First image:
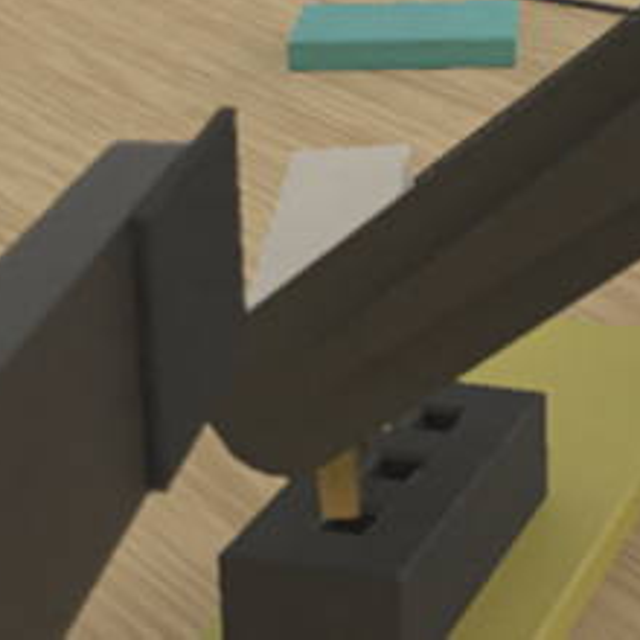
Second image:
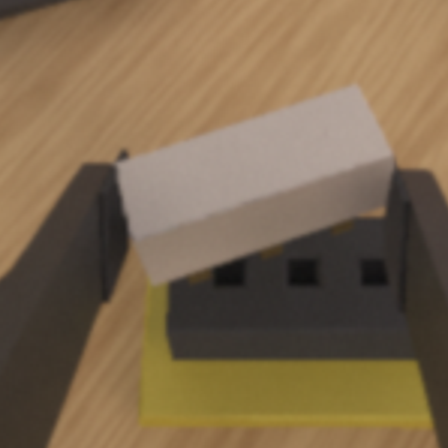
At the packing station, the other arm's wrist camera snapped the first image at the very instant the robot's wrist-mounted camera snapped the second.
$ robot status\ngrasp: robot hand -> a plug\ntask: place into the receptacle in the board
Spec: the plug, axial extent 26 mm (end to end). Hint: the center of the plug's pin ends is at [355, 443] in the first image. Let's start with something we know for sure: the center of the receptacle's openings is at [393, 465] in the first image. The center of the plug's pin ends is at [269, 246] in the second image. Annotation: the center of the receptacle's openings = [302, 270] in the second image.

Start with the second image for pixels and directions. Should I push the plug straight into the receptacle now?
No. Tilt the plug's upper end 5.8 degrees right, pivoting on its lower end. Twist it 17.5 degrees clockwise, as seen from its upper end. Shift the plug 5.5 mm right and 1.6 mm toward the camera. Then push it straight in.
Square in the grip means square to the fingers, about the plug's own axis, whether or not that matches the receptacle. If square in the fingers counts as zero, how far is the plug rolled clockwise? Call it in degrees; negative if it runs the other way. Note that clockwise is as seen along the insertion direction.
-19.5
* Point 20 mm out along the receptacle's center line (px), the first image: [387, 294]
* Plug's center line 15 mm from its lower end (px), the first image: [341, 319]
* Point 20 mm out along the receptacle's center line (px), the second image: [306, 212]
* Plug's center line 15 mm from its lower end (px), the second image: [258, 199]
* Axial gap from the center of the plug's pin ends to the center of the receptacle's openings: 4.9 mm
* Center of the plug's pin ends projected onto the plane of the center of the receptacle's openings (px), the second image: [269, 259]
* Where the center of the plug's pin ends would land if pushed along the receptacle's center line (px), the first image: [356, 485]
